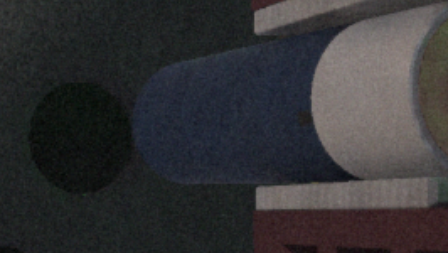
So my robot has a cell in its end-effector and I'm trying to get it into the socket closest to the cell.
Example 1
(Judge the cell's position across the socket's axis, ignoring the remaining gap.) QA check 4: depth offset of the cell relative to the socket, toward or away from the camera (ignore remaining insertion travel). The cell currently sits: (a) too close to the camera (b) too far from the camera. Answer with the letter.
b

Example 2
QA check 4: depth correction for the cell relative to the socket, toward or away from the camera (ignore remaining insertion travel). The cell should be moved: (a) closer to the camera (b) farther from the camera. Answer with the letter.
a

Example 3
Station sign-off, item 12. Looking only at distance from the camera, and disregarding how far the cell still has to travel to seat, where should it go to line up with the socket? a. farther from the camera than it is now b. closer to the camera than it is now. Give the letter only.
b
